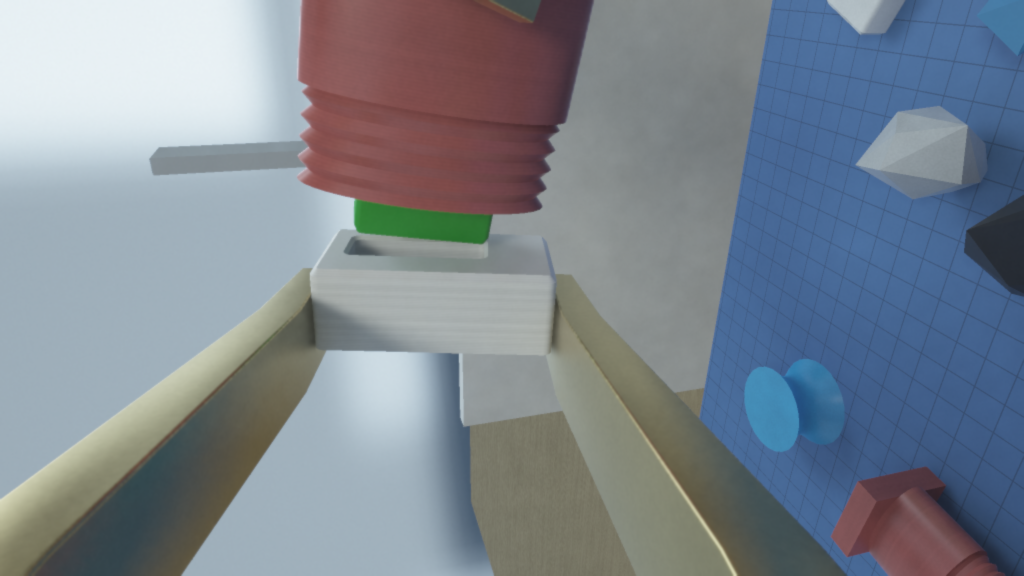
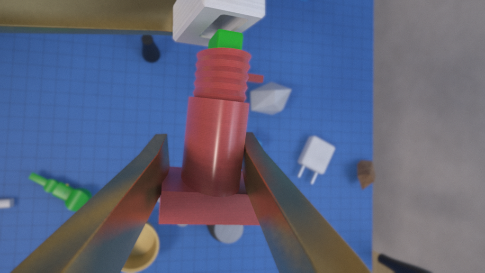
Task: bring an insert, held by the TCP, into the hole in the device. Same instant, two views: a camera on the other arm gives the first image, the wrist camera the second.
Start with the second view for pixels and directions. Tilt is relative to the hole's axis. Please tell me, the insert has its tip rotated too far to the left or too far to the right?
Too far to the right.

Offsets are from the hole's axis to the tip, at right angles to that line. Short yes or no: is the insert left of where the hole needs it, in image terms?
No

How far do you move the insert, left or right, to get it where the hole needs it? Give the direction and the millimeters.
1.2 mm left

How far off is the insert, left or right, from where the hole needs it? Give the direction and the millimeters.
1.2 mm right

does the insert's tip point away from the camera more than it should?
no

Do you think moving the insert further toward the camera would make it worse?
No
